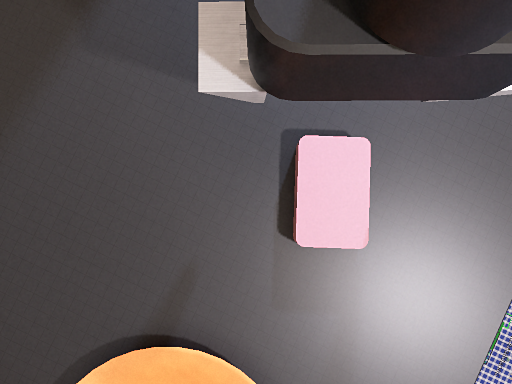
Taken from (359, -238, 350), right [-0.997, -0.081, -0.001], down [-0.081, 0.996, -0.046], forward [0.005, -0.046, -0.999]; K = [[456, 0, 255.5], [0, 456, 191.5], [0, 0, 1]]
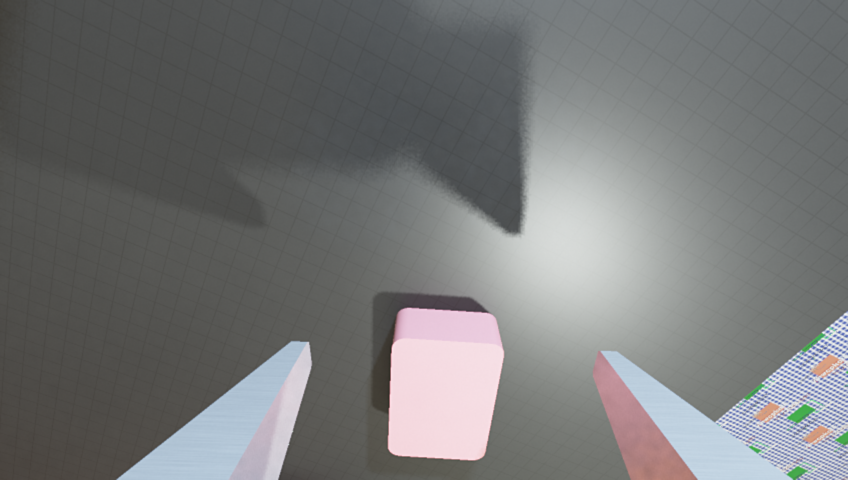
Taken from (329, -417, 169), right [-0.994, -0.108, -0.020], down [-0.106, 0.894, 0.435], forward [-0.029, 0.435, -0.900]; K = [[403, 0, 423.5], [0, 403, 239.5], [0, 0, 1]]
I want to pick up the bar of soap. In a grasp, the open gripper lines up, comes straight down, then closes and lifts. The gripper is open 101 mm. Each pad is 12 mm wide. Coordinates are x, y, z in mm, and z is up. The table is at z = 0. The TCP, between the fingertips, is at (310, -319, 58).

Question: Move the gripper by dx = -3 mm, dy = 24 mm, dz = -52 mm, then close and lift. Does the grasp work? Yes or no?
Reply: Yes

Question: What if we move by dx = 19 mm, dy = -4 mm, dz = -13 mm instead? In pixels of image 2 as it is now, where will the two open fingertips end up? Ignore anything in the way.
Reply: (268, 314) and (535, 322)

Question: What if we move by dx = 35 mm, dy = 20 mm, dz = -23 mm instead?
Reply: (242, 344) and (480, 352)
